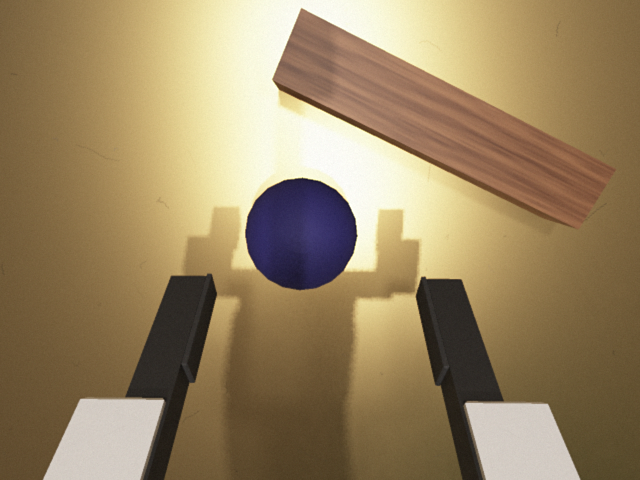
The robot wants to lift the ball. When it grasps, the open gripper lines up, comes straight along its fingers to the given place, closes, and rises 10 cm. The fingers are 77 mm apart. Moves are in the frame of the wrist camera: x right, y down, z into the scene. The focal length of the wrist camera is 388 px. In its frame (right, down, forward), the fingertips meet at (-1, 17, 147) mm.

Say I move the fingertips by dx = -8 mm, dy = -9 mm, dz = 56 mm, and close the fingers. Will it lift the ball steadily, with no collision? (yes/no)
yes

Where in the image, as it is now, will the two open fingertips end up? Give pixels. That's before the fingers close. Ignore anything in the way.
(228, 253) and (375, 255)

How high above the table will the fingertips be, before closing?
31 mm
